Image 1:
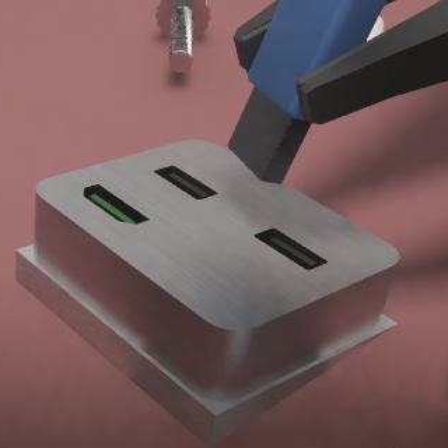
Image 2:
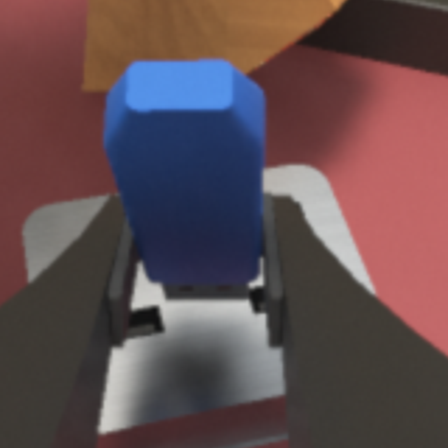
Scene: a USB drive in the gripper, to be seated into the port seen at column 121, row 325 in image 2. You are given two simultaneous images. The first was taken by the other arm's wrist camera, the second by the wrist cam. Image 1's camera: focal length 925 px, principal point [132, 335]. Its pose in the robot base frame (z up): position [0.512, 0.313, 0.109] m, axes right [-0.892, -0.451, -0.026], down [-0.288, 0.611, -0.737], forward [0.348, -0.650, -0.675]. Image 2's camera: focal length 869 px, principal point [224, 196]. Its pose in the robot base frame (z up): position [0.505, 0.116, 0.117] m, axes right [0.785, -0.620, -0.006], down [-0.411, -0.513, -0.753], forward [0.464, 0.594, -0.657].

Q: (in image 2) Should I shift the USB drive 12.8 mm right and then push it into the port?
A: Not yet. That move goes the wrong way. Swing the USB drive's rear end 4 deg right and 15 deg away from the camera, pivoting on its tip. Roll it 14 deg counterclockwise, as seen from its rear end. Shift the USB drive 12.8 mm left. Then guide it straight in.
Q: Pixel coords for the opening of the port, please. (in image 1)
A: [290, 248]
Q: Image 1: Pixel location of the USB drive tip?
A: [253, 165]
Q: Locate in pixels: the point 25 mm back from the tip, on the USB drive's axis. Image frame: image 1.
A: [321, 23]
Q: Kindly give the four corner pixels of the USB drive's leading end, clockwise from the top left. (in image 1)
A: [225, 146], [246, 149], [281, 185], [261, 182]
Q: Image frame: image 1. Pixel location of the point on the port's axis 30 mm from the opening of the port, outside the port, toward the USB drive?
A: [330, 73]
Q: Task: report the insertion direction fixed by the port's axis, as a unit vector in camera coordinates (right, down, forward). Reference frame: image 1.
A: [-0.09, 0.79, 0.60]
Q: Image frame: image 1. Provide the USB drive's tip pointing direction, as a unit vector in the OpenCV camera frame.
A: [-0.35, 0.78, 0.51]
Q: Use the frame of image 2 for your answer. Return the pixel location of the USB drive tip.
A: [207, 286]
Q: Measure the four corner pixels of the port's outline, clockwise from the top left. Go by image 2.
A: [76, 319], [159, 304], [165, 332], [81, 348]
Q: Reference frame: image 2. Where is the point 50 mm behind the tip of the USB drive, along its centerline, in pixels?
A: [182, 106]
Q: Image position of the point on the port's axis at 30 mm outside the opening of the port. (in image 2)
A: [106, 196]
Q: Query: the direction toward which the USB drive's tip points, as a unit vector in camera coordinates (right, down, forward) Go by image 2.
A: [0.03, 0.42, 0.91]
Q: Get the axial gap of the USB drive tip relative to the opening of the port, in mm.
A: 9.0 mm
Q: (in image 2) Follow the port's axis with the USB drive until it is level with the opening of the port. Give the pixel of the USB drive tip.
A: [206, 320]
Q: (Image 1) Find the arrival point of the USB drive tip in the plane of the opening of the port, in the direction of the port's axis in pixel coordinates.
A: [244, 212]
